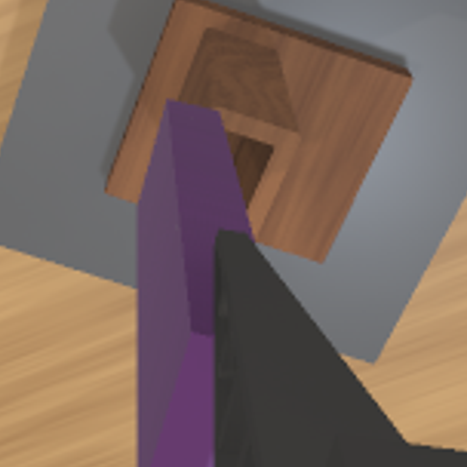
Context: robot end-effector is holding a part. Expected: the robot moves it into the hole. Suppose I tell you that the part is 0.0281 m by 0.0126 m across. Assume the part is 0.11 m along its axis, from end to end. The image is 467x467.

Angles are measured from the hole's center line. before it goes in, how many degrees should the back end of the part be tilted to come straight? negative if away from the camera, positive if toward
-6°
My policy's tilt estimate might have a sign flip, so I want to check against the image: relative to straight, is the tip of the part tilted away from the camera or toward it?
The tip is tilted away from the camera.
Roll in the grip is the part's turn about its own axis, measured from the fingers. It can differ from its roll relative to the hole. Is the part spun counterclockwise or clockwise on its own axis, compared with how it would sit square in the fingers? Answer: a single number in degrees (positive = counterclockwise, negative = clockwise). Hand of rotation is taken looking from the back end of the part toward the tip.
-4
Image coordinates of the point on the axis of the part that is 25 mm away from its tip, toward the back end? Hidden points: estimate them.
x=182, y=199
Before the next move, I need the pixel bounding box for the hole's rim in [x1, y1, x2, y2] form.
[183, 129, 275, 243]
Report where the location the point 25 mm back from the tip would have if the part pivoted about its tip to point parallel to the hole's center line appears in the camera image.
x=177, y=211
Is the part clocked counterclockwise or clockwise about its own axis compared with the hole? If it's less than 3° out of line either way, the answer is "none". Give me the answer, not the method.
counterclockwise
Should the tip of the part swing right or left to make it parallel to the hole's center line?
right
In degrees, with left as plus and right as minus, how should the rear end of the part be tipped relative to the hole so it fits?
+3°
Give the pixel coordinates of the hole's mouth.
x=228, y=187
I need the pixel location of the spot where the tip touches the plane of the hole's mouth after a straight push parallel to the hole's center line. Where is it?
x=177, y=152
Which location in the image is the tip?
x=177, y=160
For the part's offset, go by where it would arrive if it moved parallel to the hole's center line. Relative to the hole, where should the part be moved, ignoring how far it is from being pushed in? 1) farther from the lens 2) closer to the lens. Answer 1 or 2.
1
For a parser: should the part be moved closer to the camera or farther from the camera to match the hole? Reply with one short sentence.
It should be moved farther from the camera.
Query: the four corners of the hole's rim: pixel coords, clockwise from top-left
x=224, y=129, x=275, y=146, x=232, y=243, x=183, y=227
